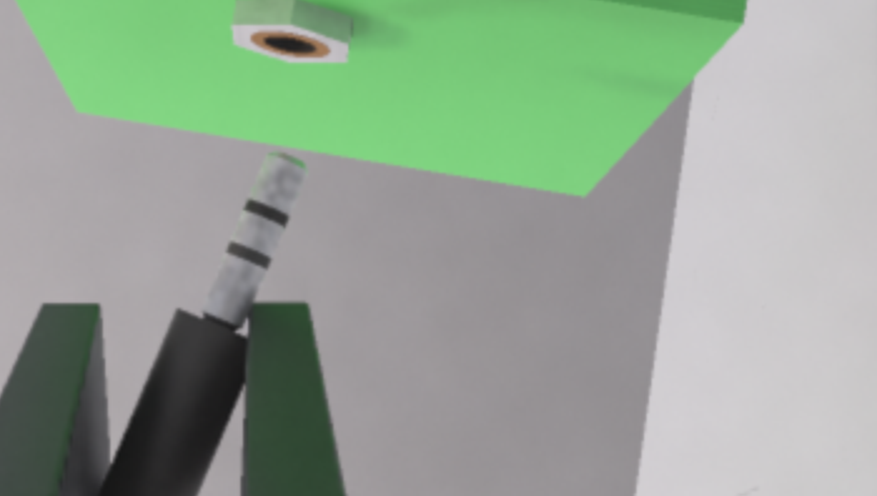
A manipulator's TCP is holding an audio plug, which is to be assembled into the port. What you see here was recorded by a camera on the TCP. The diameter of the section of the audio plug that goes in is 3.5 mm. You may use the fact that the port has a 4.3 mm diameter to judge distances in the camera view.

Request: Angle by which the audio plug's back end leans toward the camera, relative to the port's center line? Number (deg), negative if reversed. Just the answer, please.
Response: -5

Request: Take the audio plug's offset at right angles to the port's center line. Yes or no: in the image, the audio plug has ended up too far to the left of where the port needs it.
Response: No

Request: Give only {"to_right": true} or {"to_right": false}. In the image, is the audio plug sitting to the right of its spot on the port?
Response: {"to_right": true}

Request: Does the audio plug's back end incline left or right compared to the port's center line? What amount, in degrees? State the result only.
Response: left, 13 degrees

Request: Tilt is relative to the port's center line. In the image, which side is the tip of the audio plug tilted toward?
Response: Right

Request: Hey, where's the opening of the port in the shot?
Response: (290, 44)

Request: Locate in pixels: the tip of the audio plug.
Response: (290, 157)

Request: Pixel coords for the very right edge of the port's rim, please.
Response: (317, 49)

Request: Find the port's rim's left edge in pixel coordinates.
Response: (263, 39)

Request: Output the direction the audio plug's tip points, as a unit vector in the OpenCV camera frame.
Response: [0.39, -0.92, 0.01]

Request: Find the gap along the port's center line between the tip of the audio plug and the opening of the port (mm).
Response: 9 mm

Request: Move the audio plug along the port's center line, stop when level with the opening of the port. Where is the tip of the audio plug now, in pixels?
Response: (309, 47)
